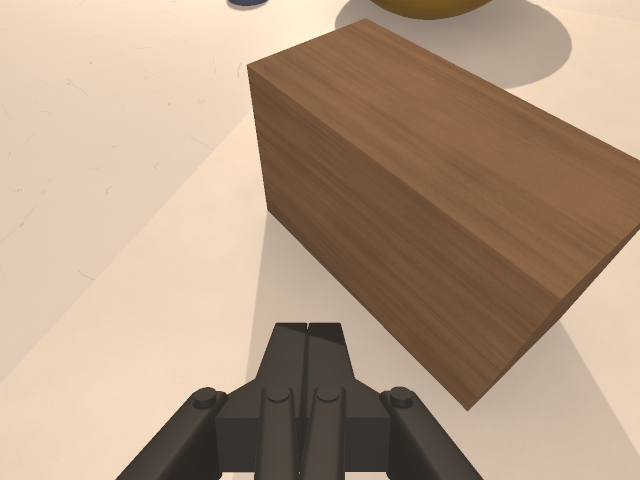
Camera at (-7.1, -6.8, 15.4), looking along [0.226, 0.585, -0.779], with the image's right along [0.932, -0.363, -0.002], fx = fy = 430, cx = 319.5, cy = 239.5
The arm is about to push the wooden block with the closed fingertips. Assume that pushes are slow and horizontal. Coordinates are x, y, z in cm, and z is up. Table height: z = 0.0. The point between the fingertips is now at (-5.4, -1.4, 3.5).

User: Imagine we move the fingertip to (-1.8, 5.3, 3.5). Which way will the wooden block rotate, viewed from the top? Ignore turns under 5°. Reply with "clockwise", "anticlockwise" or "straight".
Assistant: clockwise
